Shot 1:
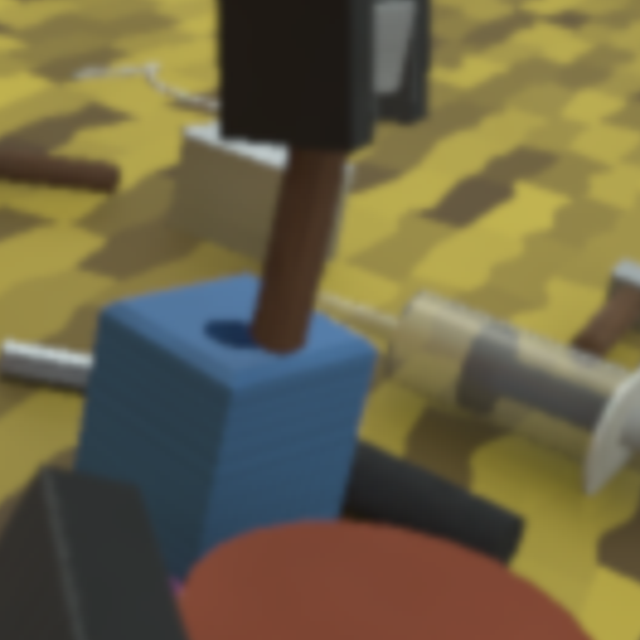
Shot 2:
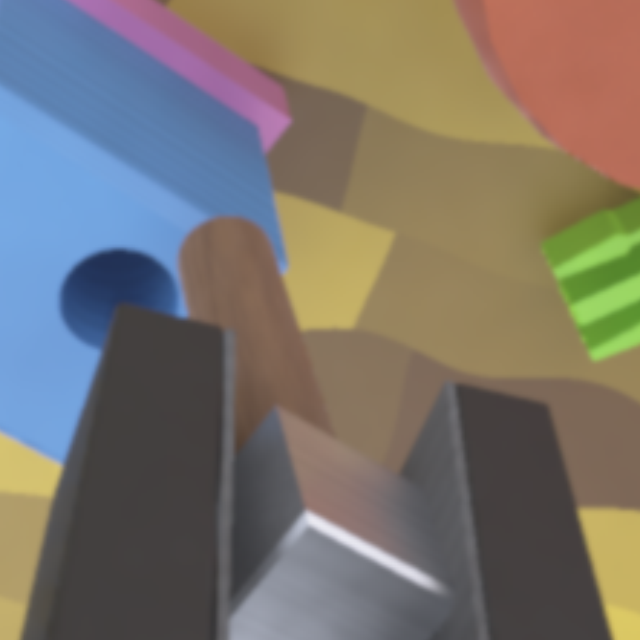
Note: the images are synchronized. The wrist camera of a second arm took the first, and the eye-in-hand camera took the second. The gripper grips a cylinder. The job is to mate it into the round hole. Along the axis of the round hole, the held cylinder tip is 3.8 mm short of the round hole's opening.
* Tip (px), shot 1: (275, 346)
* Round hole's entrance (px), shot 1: (238, 334)
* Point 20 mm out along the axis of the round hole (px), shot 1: (260, 220)
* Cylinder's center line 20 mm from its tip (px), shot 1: (301, 230)
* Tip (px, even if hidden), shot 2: (223, 252)
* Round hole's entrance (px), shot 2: (119, 301)
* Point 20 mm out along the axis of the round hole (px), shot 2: (121, 407)
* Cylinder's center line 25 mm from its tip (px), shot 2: (258, 381)
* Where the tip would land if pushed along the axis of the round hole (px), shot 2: (221, 235)
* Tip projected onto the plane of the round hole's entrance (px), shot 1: (271, 368)
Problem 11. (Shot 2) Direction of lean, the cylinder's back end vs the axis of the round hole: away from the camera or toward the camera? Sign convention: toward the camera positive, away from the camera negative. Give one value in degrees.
1
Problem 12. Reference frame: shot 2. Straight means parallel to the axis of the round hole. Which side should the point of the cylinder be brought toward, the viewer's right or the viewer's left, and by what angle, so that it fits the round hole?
The viewer's right, 3°
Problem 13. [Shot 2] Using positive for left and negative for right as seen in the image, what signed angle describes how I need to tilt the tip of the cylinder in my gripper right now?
-3°
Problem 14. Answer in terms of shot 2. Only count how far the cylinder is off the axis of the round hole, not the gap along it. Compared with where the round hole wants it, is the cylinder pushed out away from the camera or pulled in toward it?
Pulled in
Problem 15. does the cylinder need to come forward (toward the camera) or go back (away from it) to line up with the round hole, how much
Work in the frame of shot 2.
back, 6.4 mm
